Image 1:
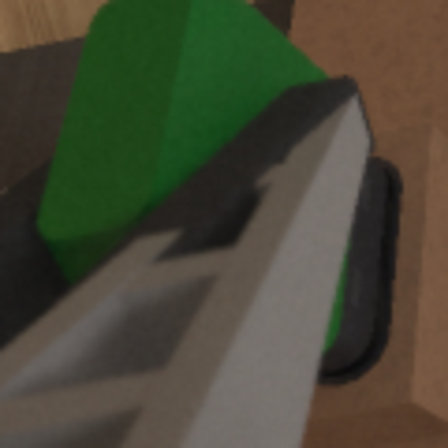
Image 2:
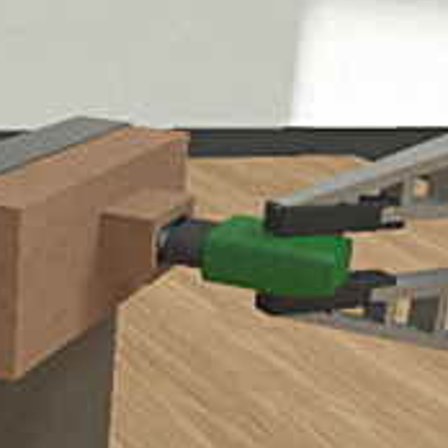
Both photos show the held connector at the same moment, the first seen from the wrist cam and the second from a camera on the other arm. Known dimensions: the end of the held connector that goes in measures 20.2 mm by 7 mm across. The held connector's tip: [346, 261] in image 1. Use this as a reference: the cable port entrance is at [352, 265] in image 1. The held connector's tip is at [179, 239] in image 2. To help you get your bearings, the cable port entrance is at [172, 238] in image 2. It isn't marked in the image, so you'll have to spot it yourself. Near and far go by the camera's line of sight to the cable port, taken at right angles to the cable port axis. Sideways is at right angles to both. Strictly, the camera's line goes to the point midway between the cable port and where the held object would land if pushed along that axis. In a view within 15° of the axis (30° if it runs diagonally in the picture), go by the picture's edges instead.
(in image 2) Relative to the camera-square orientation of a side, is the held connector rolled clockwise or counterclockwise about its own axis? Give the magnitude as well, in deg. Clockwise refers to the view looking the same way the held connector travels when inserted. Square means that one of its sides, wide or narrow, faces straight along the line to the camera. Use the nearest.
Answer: 15 deg counterclockwise
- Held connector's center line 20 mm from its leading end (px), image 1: [232, 182]
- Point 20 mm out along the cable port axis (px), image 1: [242, 188]
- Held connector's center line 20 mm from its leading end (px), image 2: [269, 254]
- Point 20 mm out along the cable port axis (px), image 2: [262, 253]
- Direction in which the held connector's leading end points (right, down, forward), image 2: [-0.93, -0.19, 0.31]
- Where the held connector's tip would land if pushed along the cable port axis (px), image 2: [173, 238]
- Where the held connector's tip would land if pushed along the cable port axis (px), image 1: [352, 266]
